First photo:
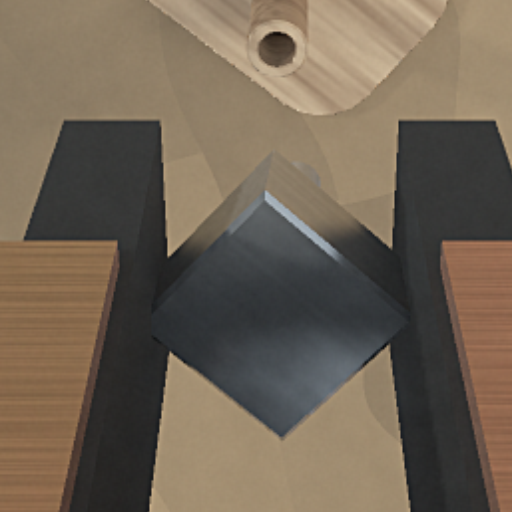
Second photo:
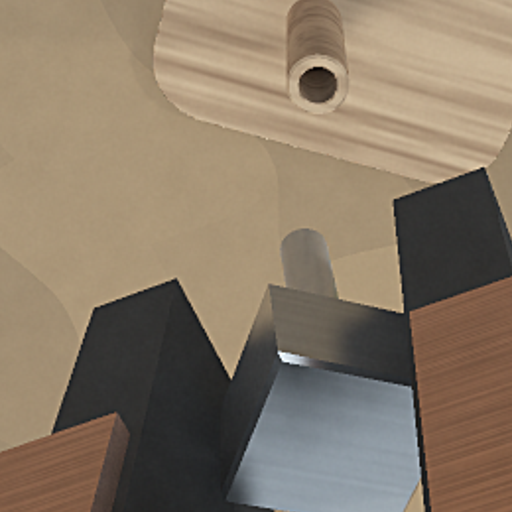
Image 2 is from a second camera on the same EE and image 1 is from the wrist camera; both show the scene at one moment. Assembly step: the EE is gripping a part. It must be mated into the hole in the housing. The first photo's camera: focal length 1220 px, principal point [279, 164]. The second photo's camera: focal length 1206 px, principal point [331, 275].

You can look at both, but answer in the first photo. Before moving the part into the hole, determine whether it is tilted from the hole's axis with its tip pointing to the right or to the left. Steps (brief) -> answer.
Tip at [297, 182]
30 mm back along its center line: [275, 314]
If it were straight, that would be at [294, 344]
The difference has a component of 20.8 px to the left
At about 11.75 px/mm, that's 20.8 / 11.75 = 1.8 mm
Its back end leans asin(1.8 / 30) = 3° that way, so its tip points to the right
Final answer: right
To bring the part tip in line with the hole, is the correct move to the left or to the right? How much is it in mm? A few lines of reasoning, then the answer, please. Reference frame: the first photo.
Tip at [297, 182], hole at [277, 50]
Gap along the axis ≈ 40.7 mm
Pushed straight in, it lands at [299, 44]
Its miss has a component of 22.3 px to the right
Scale that way ≈ 7.28 px/mm
Offset = 22.3 / 7.28 = 3.1 mm
Final answer: 3.1 mm left
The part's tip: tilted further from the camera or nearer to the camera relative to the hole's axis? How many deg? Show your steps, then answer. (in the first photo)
Tip at [297, 182]
30 mm back along its center line: [275, 314]
If it were straight, that would be at [294, 344]
The difference has a component of 28.5 px nearer to the camera
At about 9.71 px/mm, that's 28.5 / 9.71 = 2.9 mm
Its back end leans asin(2.9 / 30) = 6° that way, so its tip points further from the camera
Final answer: 6° further
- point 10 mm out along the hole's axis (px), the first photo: [275, 78]
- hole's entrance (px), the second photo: [317, 85]
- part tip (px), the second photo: [303, 246]
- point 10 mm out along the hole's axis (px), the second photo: [319, 115]
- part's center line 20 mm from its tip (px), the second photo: [325, 364]
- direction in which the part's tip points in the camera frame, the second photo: [-0.12, -0.57, 0.82]
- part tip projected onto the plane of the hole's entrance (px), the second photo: [299, 99]
